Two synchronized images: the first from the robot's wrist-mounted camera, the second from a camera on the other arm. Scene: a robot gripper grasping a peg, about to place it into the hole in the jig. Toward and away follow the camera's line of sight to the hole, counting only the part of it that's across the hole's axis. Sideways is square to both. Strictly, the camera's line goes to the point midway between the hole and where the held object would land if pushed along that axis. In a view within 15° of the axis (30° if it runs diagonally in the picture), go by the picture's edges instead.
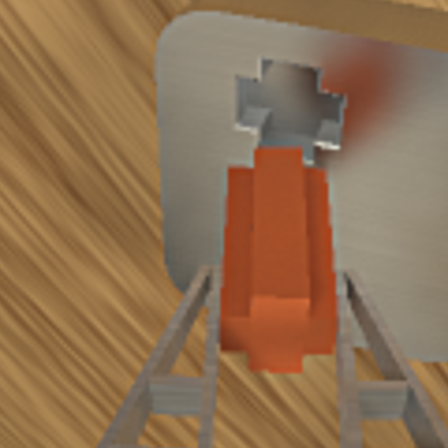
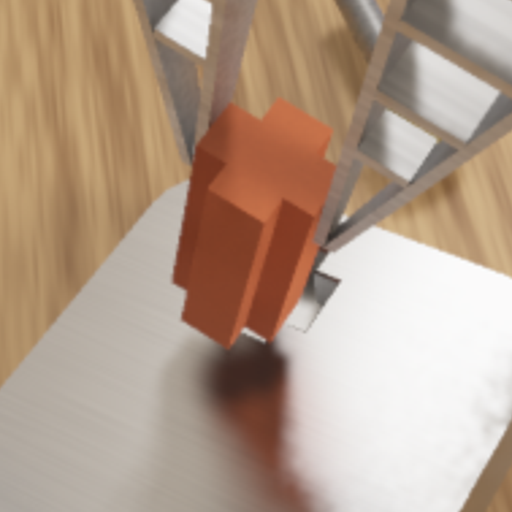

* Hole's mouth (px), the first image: (287, 112)
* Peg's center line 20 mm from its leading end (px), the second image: (254, 222)
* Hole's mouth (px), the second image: (267, 282)
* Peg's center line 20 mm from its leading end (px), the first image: (277, 264)
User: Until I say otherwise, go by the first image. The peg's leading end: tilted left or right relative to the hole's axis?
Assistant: Left
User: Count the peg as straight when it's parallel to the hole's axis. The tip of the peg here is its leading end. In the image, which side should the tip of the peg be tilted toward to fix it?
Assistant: Right
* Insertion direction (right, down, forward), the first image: [0.32, -0.54, 0.78]
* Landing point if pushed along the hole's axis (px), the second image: (241, 329)
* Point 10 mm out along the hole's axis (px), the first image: (271, 141)
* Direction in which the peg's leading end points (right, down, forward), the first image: [0.03, -0.60, 0.80]
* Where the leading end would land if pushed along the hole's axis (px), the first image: (290, 157)
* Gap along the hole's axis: 9.2 mm
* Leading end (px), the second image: (235, 292)
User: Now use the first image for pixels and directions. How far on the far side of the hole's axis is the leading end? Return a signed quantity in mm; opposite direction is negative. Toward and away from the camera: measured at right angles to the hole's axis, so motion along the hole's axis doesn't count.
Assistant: 9.0
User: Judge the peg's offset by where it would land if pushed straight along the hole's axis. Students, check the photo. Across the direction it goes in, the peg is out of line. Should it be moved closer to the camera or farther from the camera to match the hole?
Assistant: Closer
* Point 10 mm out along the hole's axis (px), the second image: (261, 241)
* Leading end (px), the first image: (276, 185)
